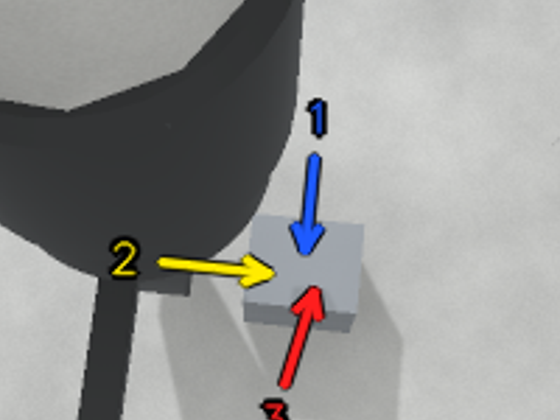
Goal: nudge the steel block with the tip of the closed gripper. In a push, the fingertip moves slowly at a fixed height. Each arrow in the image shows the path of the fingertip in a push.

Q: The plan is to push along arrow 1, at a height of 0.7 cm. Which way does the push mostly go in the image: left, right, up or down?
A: down

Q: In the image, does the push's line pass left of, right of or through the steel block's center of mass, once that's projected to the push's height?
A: Through it

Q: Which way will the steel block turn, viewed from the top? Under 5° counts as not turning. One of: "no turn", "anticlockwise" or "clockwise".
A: no turn
